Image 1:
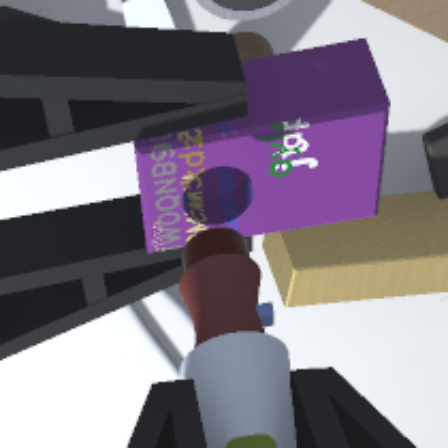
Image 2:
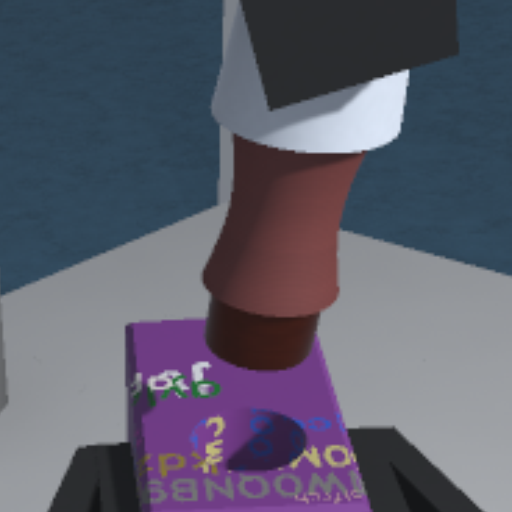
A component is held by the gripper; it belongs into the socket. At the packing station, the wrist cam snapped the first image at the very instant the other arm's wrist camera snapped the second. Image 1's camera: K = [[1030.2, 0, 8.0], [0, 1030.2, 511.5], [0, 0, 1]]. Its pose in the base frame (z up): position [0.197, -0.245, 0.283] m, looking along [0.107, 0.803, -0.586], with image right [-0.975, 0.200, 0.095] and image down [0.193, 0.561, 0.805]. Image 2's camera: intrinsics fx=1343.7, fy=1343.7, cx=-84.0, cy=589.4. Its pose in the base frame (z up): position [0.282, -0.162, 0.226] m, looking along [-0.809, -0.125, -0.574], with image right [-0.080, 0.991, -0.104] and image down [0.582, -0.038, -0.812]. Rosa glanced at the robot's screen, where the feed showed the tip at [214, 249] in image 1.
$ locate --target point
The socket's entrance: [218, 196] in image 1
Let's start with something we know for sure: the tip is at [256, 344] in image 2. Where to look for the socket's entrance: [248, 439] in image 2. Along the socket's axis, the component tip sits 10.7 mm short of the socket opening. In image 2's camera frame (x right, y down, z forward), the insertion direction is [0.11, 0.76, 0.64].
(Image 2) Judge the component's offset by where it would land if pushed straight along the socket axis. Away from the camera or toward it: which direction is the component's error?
Toward the camera.
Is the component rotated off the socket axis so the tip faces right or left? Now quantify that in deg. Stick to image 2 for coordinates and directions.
7° left
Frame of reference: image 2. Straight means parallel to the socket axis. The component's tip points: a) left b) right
a
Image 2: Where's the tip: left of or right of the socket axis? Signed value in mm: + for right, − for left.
0.2
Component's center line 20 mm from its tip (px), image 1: [234, 370]
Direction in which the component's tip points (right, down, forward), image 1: [-0.04, -0.88, 0.47]
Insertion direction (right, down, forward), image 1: [-0.01, -0.82, 0.57]
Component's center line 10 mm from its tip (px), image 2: [280, 232]
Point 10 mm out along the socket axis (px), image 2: [254, 340]
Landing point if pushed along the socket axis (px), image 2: [250, 451]
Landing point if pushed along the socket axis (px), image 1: [204, 198]
